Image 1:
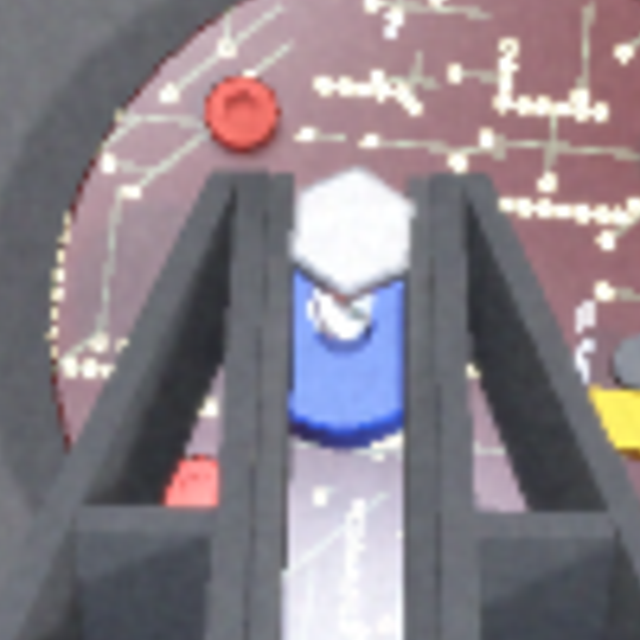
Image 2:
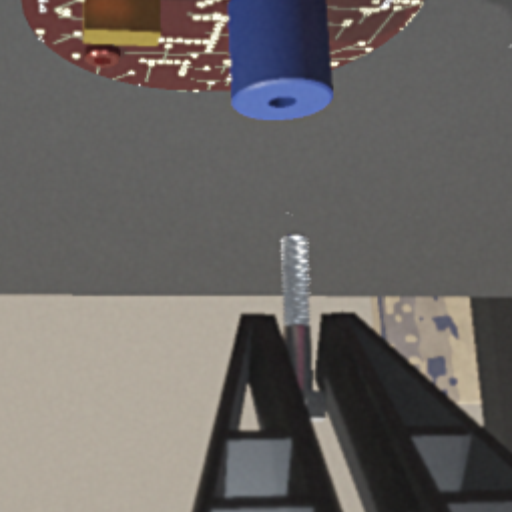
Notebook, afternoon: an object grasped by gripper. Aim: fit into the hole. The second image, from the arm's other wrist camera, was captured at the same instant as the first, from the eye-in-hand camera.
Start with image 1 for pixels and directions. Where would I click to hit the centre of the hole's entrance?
(343, 326)
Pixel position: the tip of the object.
(339, 307)
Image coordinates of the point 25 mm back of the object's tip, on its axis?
(351, 229)
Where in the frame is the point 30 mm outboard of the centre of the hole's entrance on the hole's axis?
(344, 258)
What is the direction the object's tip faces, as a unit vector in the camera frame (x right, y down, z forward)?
[-0.04, 0.19, 0.98]
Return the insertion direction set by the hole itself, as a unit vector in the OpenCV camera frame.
[-0.02, 0.16, 0.99]
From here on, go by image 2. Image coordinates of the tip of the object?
(294, 237)
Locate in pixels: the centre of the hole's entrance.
(282, 102)
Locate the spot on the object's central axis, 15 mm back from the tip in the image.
(297, 344)
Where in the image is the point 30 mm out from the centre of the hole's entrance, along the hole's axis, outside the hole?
(294, 301)
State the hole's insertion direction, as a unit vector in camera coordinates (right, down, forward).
[-0.02, -0.97, 0.24]
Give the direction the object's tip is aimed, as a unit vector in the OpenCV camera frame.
[0.01, -0.98, 0.21]
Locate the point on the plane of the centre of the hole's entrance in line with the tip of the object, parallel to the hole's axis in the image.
(286, 97)
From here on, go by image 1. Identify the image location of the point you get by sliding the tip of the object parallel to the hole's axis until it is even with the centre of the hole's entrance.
(340, 349)
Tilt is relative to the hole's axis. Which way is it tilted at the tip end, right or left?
left
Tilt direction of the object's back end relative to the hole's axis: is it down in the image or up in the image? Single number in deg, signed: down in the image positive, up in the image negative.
-1
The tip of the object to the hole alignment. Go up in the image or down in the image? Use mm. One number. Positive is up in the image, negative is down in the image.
1.7
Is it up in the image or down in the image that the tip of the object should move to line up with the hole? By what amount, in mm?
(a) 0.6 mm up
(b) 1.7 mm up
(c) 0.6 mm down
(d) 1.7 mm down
b
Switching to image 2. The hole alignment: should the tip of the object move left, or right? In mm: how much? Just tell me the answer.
Left, 0.6 mm
